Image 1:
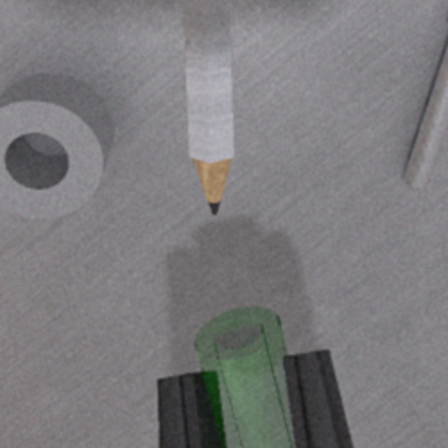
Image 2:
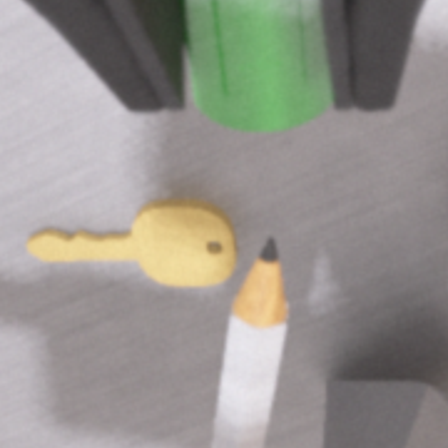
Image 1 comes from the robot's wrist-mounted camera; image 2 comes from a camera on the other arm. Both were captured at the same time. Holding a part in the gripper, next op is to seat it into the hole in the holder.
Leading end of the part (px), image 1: (214, 214)
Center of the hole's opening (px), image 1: (237, 332)
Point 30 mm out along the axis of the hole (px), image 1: (202, 194)
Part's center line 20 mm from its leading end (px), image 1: (211, 116)
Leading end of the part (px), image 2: (271, 239)
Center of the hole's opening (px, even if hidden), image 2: (265, 88)
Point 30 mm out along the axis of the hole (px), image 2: (282, 269)
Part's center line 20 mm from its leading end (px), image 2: (254, 344)
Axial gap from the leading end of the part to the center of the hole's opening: 25.2 mm
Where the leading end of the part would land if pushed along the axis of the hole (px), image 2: (255, 85)
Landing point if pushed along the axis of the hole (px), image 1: (243, 328)
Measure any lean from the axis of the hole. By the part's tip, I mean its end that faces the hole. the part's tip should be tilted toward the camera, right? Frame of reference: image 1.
yes
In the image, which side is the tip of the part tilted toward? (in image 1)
Left
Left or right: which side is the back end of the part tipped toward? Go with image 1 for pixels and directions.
Right
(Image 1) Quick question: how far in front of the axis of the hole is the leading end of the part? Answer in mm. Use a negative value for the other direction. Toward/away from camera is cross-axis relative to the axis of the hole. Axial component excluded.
-0.5
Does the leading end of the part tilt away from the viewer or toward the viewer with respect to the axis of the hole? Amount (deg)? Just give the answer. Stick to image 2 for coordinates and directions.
2° away
